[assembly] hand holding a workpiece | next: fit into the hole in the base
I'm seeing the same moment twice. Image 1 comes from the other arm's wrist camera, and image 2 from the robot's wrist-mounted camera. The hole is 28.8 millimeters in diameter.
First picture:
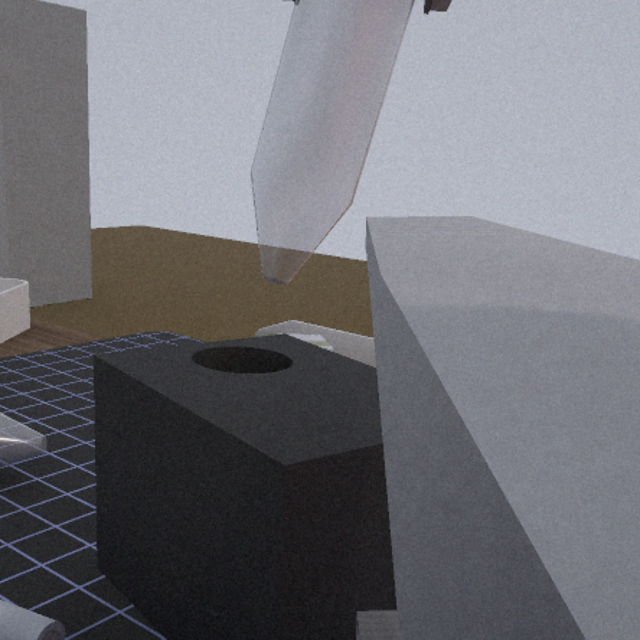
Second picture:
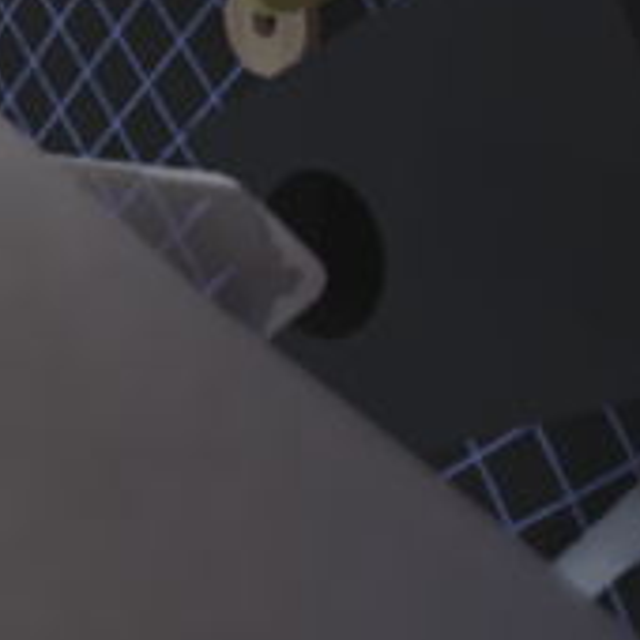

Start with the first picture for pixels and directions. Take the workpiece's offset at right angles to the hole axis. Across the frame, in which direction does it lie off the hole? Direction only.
right
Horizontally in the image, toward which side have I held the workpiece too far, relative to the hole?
The right.
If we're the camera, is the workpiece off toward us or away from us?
toward us
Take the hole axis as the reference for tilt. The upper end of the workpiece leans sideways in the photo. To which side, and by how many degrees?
Right, 12.6°
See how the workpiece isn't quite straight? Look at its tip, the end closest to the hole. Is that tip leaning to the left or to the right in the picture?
Left
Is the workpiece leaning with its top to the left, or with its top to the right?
Top to the right
